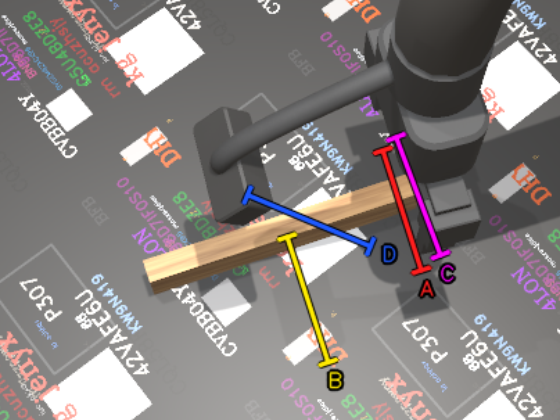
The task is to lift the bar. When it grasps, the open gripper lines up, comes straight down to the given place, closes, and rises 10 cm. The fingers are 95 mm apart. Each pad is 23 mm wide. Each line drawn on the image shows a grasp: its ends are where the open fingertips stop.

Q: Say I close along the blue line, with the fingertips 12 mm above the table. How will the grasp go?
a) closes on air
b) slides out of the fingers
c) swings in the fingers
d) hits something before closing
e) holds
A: e
